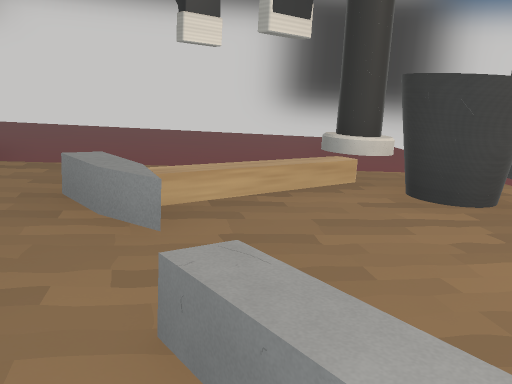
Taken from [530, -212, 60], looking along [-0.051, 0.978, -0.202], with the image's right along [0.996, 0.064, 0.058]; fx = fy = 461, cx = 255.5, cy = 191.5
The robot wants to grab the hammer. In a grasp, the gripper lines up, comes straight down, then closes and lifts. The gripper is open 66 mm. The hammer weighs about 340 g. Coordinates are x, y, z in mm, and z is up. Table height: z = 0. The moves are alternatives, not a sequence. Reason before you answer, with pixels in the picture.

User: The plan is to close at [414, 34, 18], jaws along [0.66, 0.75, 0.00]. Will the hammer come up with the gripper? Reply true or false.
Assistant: Open fingertips: [5, 167] and [124, 160]
Their height above the table: 18 mm
Way in: clear.
The fingers overlap it by 6 mm from their tips.
Width at the pads: 23 mm
Once gripped, the pads press on it head-on.
Weight: about 340 g
Center of mass: [130, 182], 33 mm horizontally from the middle of where it's gripped
The pads can hold that.
Answer: true

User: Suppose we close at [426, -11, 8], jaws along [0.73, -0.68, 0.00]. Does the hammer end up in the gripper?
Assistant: Open fingertips: [28, 187] and [83, 216]
Their height above the table: 8 mm
Way in: clear.
Between the pads: nothing. They close 7 mm to the side of it.
Answer: No.

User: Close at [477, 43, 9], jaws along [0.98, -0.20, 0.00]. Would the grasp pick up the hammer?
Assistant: Open fingertips: [134, 178] and [242, 190]
Their height above the table: 9 mm
Way in: a finger hits the hammer at [112, 155].
Answer: No.
